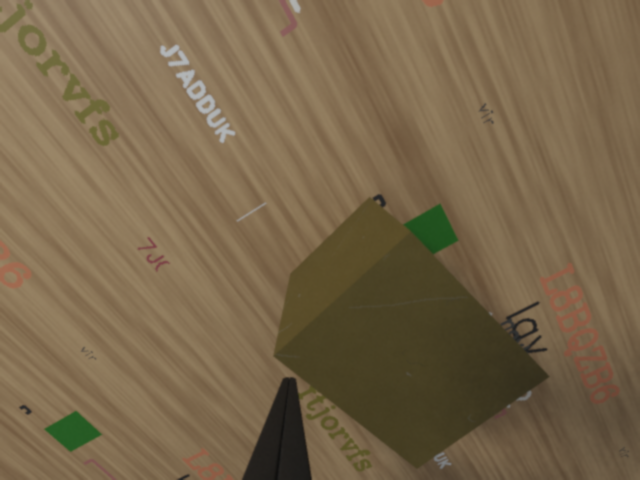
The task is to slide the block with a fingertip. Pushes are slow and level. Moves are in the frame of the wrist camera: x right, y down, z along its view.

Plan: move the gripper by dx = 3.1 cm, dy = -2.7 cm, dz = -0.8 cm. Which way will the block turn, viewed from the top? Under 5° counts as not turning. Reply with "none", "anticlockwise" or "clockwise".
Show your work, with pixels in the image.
The push goes from (289, 380) to (361, 324).
In the image, it goes mostly right.
The center of mass is at (389, 313). Projected to the push's height, it's at (386, 305).
The push's line passes through the center of mass.
Pushing right, through the center of mass, slides it with almost no turn.
Answer: none
